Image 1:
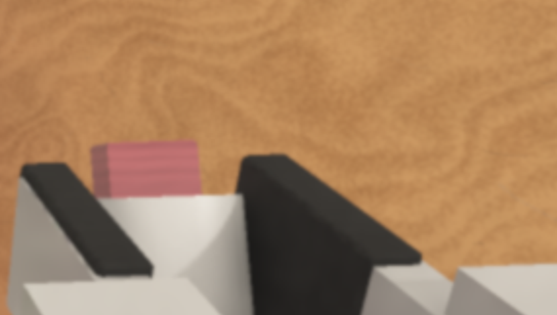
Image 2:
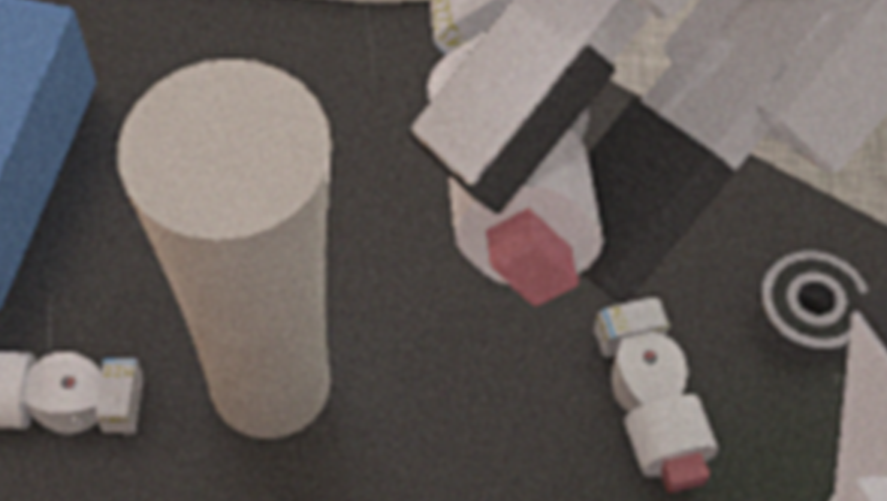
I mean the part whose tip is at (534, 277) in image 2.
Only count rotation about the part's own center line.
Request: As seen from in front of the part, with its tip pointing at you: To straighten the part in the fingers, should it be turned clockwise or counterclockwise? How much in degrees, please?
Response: 6° counterclockwise
